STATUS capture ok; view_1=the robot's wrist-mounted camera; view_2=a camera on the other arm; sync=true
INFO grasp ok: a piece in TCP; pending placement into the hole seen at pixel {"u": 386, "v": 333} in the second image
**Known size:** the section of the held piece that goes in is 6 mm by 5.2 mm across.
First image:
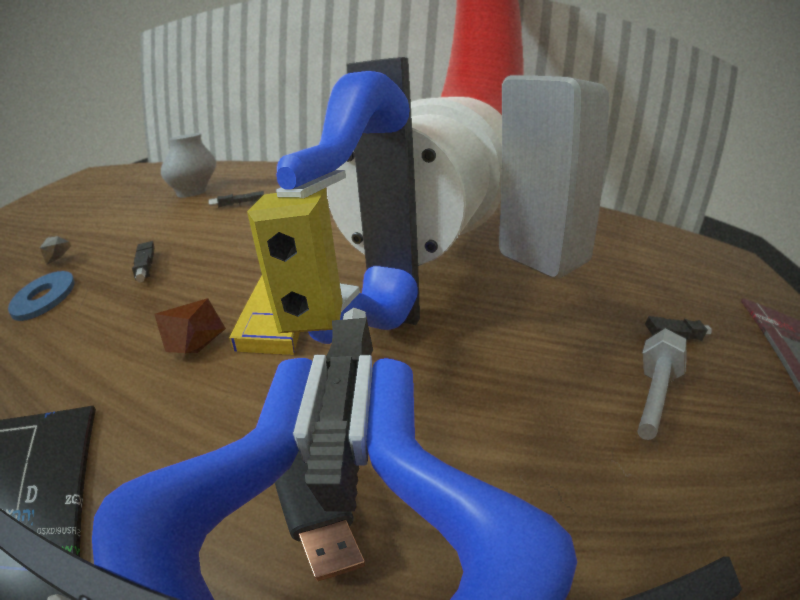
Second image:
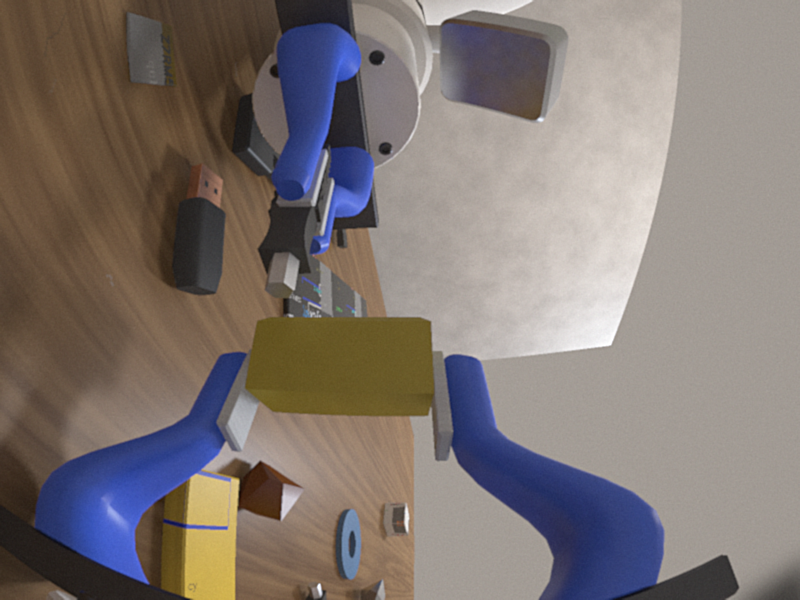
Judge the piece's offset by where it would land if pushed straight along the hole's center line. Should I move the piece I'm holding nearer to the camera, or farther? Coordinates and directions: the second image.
I should move it farther.

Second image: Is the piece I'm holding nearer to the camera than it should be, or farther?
It's nearer than it should be.

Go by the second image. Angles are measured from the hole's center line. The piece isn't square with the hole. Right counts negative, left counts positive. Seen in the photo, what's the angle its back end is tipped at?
2°

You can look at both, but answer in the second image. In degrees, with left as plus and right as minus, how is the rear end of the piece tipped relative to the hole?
+2°

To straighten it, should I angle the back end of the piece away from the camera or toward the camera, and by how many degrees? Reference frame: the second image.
Toward the camera, 3 degrees

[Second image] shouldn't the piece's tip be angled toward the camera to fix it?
no

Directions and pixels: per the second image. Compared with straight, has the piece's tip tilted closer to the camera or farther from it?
Closer to the camera.

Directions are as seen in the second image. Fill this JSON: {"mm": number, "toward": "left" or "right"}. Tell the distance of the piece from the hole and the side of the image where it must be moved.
{"mm": 21.9, "toward": "right"}
